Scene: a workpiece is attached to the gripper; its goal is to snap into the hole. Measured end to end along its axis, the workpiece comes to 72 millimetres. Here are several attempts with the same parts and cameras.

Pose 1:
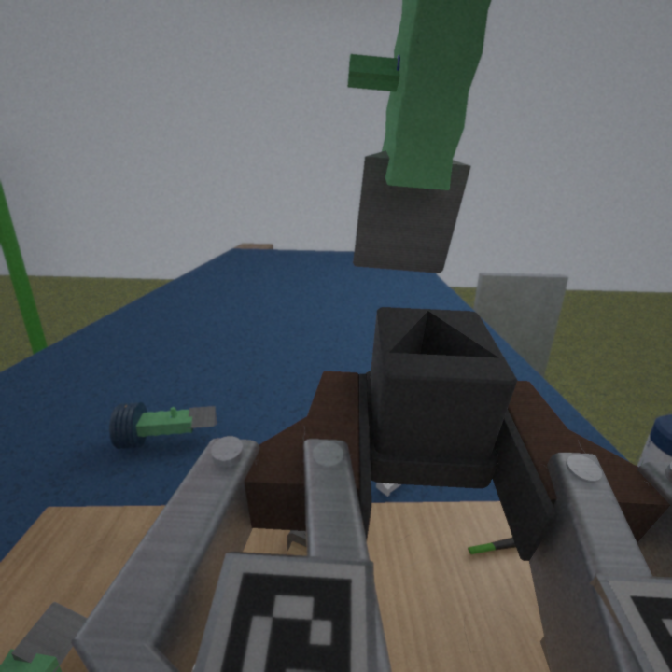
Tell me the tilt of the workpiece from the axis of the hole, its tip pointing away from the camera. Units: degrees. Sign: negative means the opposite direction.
3
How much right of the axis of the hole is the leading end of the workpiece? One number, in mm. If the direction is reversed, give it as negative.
-10
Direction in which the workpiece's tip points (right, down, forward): [-0.08, 0.81, 0.58]
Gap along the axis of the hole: 9 mm

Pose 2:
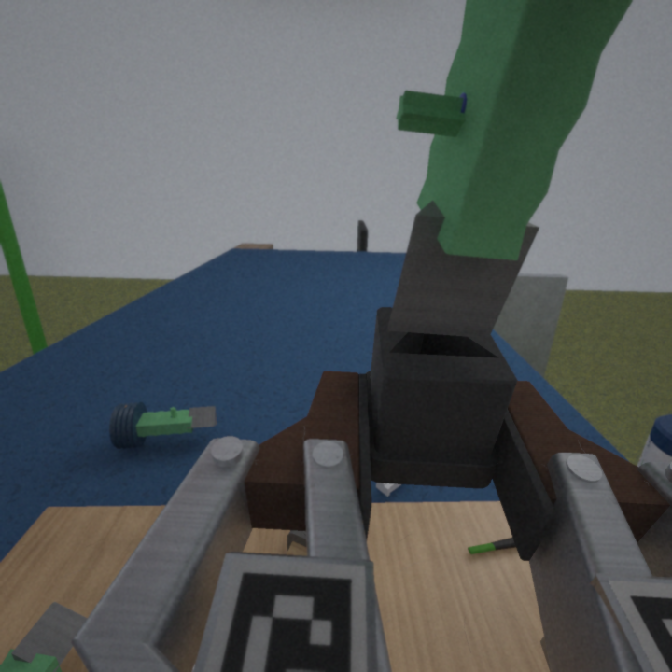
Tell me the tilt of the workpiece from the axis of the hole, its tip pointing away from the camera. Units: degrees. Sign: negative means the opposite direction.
5
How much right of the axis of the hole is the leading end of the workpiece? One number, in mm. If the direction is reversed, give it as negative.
-2
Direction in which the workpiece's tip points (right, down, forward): [-0.11, 0.78, 0.61]
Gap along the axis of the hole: 4 mm
